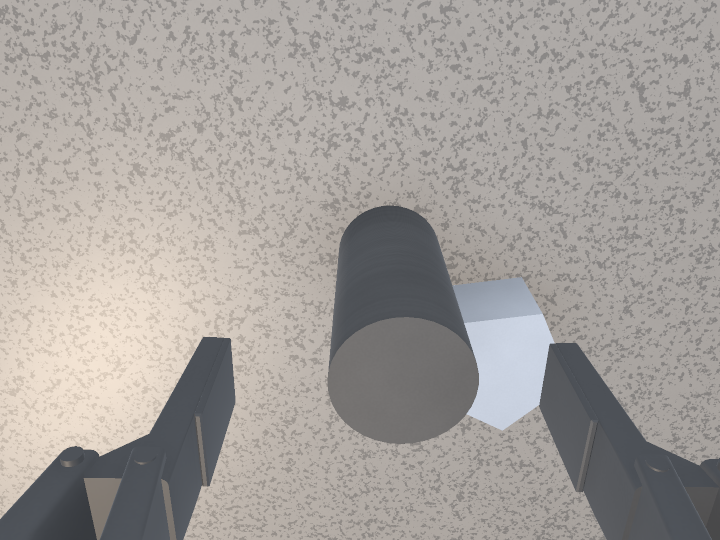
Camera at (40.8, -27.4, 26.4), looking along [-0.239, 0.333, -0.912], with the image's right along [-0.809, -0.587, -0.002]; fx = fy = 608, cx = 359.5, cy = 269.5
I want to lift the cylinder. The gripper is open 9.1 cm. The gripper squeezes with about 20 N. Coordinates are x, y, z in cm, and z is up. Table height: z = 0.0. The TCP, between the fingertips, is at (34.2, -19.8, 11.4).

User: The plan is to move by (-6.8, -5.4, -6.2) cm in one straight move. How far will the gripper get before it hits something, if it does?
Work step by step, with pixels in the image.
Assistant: Path of the gripper's tip: (388, 372) to (609, 273)
Height above the table: 11.4 cm to 5.2 cm
After 3.4 cm, a finger hits the cylinder at (328, 381).
Answer: About 3.4 cm

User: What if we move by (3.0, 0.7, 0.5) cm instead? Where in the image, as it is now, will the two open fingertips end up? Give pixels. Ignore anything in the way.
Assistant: (124, 341) and (451, 346)

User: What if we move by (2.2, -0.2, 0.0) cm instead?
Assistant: (170, 325) and (491, 331)

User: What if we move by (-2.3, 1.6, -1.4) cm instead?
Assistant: (275, 415) and (549, 420)

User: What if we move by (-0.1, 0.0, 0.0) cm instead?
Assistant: (235, 372) and (545, 377)

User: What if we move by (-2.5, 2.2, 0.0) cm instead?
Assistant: (265, 455) and (554, 460)

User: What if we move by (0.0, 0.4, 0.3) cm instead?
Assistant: (225, 384) and (538, 389)

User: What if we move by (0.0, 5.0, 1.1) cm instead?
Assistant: (140, 504) and (440, 509)
